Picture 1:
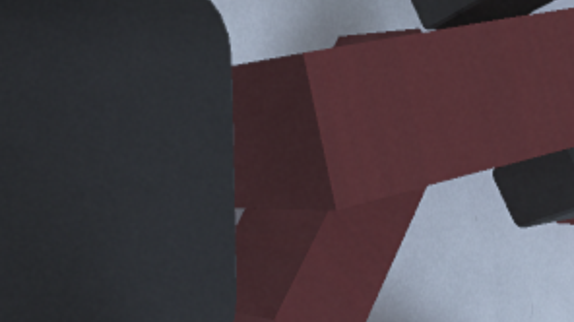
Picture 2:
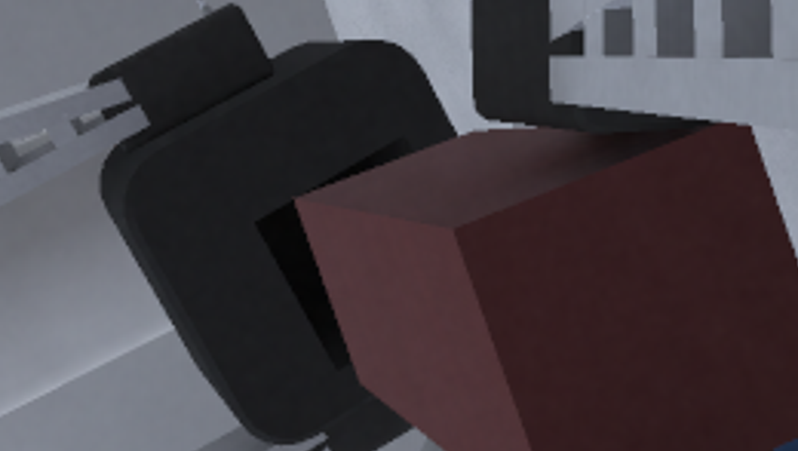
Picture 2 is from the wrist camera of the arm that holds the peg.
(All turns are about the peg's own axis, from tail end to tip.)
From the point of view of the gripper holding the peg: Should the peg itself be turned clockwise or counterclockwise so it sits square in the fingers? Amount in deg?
clockwise, 17°

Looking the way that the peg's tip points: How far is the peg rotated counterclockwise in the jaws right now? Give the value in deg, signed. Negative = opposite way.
17

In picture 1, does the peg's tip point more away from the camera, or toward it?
toward

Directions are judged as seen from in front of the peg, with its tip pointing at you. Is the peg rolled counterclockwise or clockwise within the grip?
clockwise

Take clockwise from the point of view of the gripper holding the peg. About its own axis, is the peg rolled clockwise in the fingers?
no
